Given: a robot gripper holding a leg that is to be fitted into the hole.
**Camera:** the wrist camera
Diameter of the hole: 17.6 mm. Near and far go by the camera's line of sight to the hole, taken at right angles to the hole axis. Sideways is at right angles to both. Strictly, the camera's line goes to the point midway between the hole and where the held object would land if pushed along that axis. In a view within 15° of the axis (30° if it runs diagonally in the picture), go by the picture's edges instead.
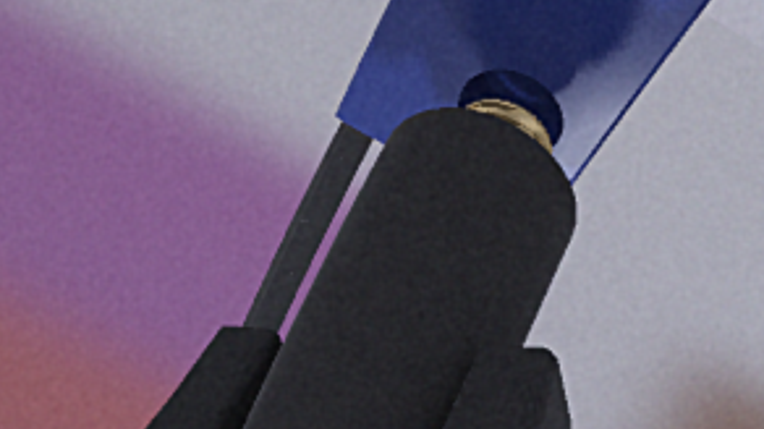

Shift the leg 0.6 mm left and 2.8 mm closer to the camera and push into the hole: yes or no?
No. That move goes the wrong way. Tilt the leg's rear end 3° right, pivoting on its tip. Move the leg 0.6 mm left and 2.8 mm farther from the camera. Then slide it straight in.
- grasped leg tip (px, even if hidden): [504, 139]
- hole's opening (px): [510, 115]
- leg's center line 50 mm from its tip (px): [382, 393]
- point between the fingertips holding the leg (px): [388, 381]
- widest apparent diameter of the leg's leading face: 95 px
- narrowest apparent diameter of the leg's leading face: 70 px
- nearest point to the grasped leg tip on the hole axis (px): [495, 150]
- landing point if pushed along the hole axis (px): [519, 104]
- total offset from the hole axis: 2.9 mm
